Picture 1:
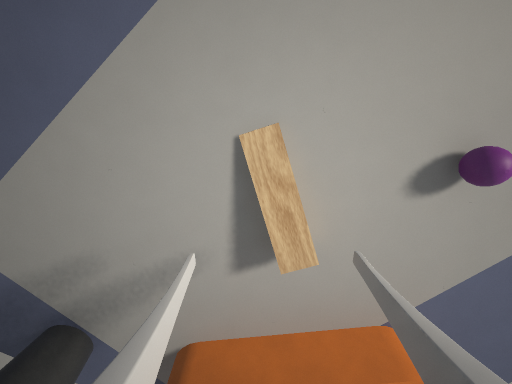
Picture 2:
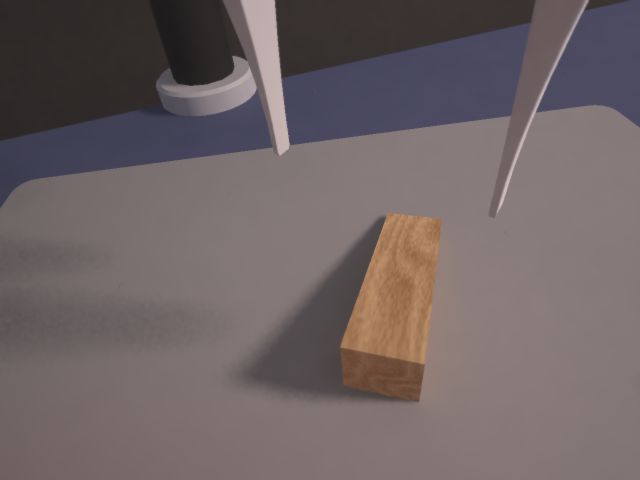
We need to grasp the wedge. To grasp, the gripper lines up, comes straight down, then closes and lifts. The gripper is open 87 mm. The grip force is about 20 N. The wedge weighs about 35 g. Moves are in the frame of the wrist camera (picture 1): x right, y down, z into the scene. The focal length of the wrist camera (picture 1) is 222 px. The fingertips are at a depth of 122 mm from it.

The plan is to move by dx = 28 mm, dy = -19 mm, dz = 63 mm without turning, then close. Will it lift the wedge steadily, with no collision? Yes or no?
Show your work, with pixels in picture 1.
Open fingertips: [249, 213] and [353, 212]
Their height above the table: 8 mm
Way in: clear.
The fingers overlap it by 14 mm from their tips.
Width at the pads: 33 mm
Once gripped, the pads press on it about 10° from head-on.
Weight: about 35 g
Center of mass: [283, 215], 1 mm horizontally from the middle of where it's gripped
The pads can hold that.
Answer: Yes

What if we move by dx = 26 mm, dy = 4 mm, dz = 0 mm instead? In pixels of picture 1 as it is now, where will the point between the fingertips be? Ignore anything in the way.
[321, 264]

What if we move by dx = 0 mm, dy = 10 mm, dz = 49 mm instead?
[269, 251]

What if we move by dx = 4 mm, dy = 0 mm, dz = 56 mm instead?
[273, 236]

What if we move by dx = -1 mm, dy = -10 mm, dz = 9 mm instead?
[271, 236]

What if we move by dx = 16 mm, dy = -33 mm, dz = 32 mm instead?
[294, 196]

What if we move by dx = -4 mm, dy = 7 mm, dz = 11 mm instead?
[266, 262]

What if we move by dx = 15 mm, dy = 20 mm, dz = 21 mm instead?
[295, 278]
